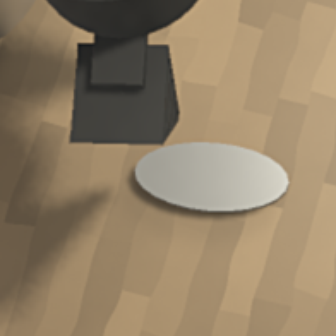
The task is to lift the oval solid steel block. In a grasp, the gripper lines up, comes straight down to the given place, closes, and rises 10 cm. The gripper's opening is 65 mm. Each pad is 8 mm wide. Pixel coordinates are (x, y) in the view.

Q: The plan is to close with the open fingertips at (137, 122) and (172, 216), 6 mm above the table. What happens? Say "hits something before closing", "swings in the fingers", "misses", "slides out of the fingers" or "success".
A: slides out of the fingers
